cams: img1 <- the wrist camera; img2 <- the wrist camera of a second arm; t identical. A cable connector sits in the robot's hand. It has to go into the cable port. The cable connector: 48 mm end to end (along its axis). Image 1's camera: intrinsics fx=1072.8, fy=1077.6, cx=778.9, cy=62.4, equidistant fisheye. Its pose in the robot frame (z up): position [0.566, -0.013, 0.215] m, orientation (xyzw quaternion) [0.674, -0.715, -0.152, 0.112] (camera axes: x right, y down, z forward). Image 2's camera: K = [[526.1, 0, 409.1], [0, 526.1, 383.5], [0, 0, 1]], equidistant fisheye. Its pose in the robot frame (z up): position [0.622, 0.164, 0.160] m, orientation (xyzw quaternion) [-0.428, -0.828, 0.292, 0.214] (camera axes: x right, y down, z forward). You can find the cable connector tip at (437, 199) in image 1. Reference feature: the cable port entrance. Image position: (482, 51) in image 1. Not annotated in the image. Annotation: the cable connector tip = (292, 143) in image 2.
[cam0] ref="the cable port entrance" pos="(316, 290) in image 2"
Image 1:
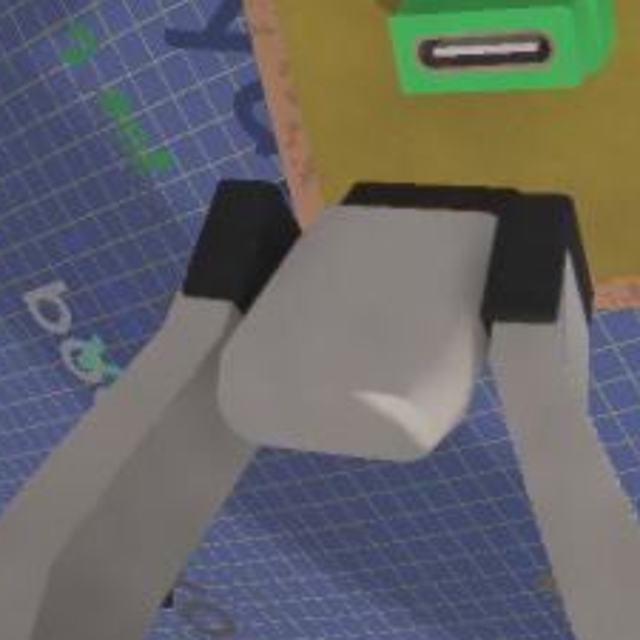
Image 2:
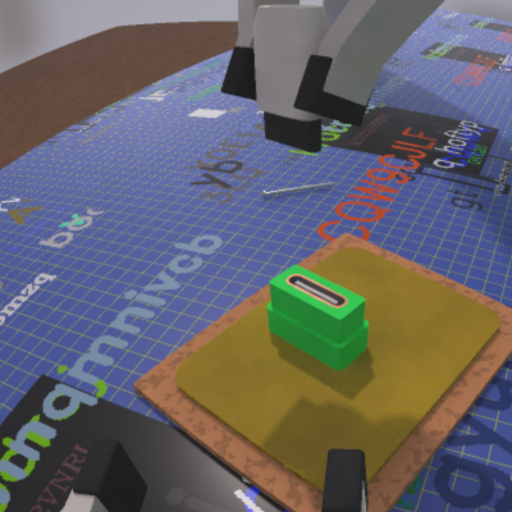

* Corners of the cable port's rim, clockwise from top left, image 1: (416, 40), (547, 33), (551, 62), (421, 68)
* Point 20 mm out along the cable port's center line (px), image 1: (449, 92)
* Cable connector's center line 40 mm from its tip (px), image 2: (289, 29)
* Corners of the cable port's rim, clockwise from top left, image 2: (286, 280), (296, 274), (347, 300), (338, 307)
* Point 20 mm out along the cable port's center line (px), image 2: (315, 247)
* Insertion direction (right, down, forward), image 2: [-0.11, 0.67, 0.74]
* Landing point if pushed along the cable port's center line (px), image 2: (295, 279)
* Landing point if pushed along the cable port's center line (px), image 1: (538, 50)
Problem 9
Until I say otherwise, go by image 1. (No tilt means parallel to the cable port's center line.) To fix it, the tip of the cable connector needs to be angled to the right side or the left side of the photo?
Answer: It needs to be angled to the right side.
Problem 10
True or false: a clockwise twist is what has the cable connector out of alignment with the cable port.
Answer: True
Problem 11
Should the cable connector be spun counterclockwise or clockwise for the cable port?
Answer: Counterclockwise
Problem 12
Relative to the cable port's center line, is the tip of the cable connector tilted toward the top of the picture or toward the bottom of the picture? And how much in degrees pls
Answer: 0°
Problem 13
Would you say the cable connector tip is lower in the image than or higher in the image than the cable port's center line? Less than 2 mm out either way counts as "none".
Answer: none
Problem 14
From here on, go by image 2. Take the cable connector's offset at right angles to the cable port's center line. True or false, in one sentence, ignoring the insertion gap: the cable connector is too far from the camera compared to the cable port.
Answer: True, it is too far from the camera.
